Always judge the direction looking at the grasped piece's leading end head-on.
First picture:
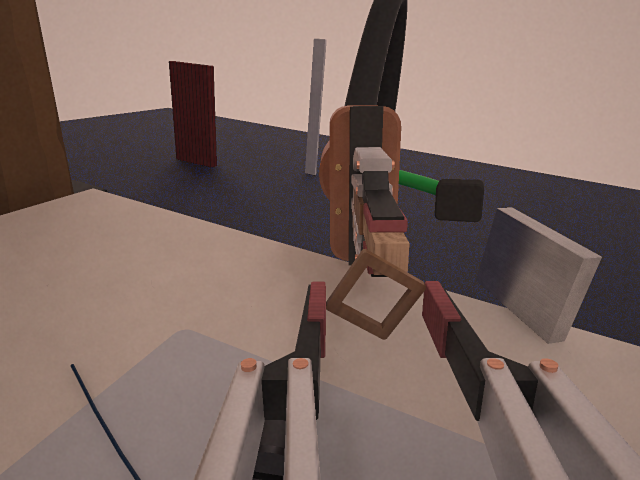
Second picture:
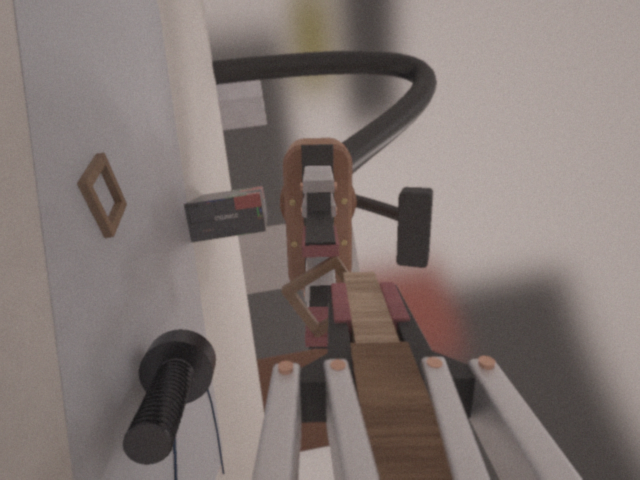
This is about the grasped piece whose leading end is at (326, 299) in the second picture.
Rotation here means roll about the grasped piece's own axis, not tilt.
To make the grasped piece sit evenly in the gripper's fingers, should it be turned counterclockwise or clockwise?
clockwise
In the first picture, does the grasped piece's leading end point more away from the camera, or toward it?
away
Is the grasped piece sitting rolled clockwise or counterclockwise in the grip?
counterclockwise
